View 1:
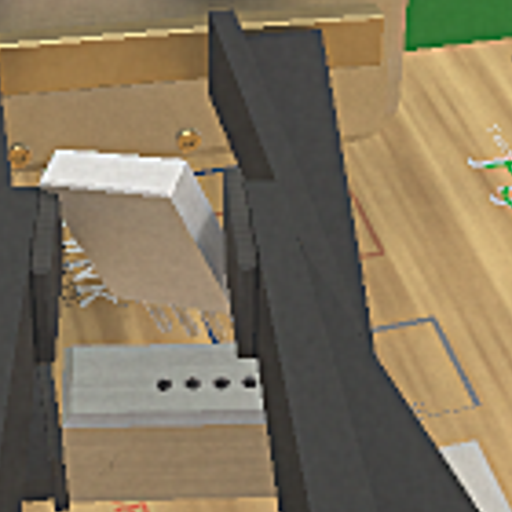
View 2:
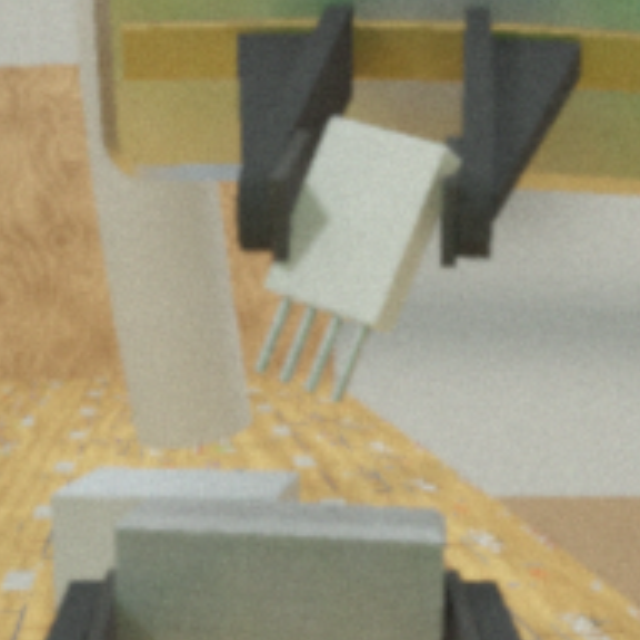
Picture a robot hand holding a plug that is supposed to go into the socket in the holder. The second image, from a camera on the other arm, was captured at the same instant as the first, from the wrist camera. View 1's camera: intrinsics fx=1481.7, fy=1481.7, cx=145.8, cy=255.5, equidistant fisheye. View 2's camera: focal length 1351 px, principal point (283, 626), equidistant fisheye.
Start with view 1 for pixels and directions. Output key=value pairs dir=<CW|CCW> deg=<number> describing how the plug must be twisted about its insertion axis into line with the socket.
dir=CCW deg=25
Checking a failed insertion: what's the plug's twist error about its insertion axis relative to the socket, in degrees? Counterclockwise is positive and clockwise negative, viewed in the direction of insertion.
-25°
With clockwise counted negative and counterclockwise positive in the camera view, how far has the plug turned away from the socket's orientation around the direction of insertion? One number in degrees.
-25°
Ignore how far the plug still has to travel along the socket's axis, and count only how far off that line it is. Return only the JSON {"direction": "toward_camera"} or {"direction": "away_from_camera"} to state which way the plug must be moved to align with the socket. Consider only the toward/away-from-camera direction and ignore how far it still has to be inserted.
{"direction": "away_from_camera"}
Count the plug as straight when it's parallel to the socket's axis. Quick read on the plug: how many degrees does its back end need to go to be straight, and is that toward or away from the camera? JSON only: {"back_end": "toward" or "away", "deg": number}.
{"back_end": "away", "deg": 10}
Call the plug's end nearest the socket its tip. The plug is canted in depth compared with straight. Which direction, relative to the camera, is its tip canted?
Away from the camera
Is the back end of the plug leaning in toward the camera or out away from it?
toward
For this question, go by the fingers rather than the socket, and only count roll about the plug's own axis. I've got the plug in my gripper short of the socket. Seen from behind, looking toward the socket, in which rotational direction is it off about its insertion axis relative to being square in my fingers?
Clockwise
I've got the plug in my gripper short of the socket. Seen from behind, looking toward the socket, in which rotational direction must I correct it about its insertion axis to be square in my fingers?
Counter-clockwise
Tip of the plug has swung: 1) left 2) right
2
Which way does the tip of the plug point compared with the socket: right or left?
Right
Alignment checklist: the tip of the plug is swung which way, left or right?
right
